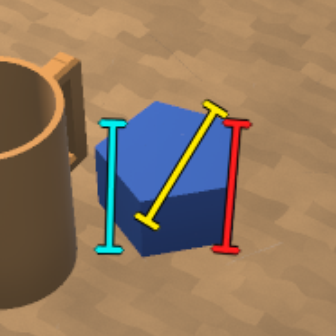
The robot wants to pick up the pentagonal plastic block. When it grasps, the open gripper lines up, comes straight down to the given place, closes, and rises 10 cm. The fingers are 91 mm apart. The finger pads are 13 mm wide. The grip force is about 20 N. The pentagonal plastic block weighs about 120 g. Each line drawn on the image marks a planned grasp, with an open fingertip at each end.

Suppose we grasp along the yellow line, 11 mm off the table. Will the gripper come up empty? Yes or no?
Yes
